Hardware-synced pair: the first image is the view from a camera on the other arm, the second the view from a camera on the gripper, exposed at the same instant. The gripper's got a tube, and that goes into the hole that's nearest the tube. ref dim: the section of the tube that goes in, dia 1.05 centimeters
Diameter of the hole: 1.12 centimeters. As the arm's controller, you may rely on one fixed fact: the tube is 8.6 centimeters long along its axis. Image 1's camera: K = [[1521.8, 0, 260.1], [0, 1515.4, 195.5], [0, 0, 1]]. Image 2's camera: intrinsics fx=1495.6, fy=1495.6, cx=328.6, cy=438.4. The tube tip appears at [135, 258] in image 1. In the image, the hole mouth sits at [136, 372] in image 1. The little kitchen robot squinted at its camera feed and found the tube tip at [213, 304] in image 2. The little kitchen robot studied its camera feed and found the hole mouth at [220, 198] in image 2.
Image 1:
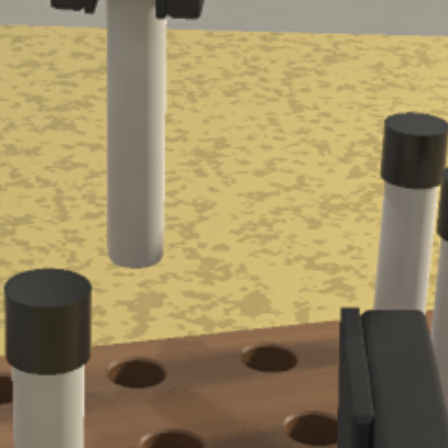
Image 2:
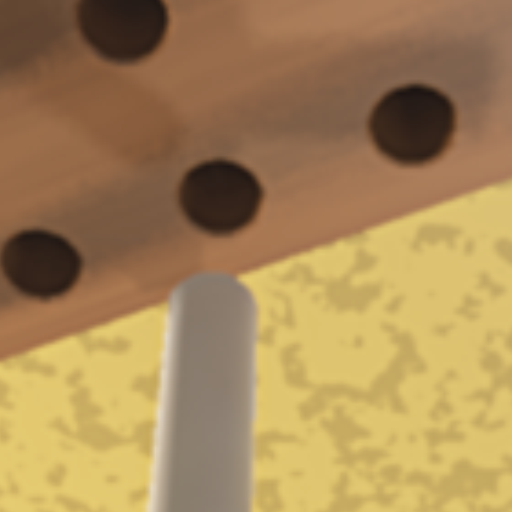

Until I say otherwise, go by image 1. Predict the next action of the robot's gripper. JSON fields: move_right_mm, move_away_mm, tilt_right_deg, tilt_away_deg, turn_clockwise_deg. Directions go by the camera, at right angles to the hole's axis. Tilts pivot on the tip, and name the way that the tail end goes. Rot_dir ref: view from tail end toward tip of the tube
{"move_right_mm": 0.7, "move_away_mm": 0.8, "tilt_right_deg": 1, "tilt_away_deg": -2, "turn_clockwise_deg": 0}
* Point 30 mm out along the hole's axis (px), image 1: [139, 232]
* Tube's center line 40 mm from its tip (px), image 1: [136, 52]
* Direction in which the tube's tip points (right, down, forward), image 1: [-0.03, 0.93, 0.36]
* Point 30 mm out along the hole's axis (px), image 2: [206, 335]
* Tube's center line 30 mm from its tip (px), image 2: [202, 480]
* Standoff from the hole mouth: 25.0 mm
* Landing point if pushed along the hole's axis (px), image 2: [224, 192]
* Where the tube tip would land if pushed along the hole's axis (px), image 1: [133, 374]
